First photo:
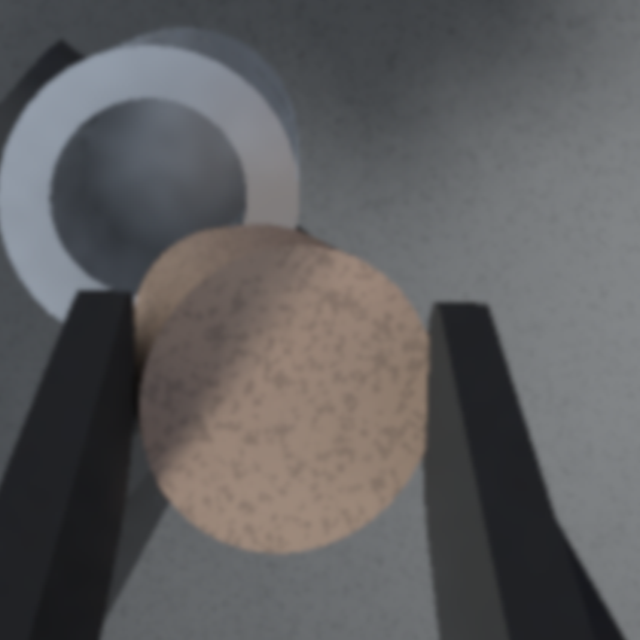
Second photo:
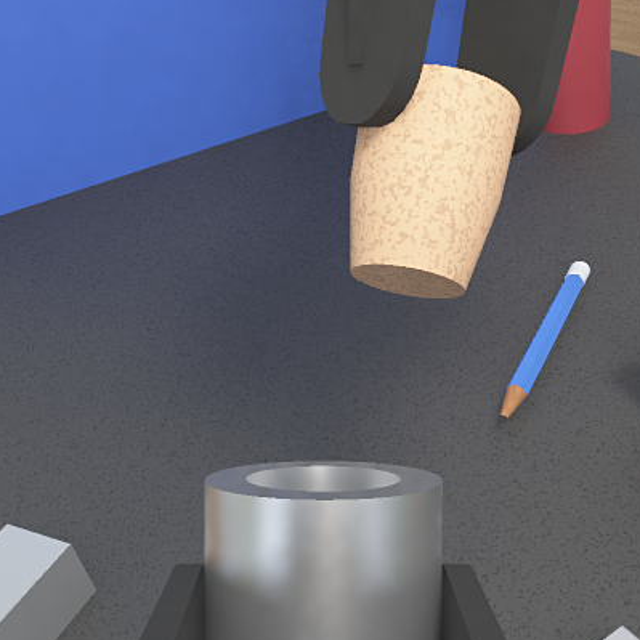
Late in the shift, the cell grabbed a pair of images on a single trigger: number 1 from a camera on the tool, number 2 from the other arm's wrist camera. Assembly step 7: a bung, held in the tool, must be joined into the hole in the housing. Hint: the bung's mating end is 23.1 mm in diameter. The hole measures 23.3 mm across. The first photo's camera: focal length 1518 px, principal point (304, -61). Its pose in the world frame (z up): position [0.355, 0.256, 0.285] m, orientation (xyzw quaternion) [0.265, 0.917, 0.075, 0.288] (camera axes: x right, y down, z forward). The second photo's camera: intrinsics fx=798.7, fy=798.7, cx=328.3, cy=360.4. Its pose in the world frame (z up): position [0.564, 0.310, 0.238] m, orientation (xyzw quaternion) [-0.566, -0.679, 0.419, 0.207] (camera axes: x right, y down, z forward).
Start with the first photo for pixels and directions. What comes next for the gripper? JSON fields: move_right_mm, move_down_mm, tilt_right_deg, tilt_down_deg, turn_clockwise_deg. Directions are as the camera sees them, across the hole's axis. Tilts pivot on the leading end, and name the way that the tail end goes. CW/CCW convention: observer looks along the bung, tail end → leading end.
{"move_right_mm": -10.1, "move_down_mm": -7.5, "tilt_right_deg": -14, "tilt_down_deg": 0, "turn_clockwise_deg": 0}
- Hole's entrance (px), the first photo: (148, 196)
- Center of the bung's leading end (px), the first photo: (222, 317)
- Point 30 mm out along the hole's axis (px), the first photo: (118, 242)
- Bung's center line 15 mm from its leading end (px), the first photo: (255, 355)
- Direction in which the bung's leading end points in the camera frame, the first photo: [-0.25, 0.01, 0.97]
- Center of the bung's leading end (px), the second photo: (407, 282)
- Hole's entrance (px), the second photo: (323, 477)
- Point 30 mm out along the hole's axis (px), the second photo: (324, 279)
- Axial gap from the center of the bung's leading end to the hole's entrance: 29.6 mm
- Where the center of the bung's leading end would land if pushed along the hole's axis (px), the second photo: (406, 477)
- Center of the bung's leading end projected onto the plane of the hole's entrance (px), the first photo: (234, 260)

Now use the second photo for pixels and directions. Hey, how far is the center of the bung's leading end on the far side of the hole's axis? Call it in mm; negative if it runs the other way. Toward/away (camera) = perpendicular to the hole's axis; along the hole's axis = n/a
1.0

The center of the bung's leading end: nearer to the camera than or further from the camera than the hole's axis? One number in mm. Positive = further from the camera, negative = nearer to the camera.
1.0
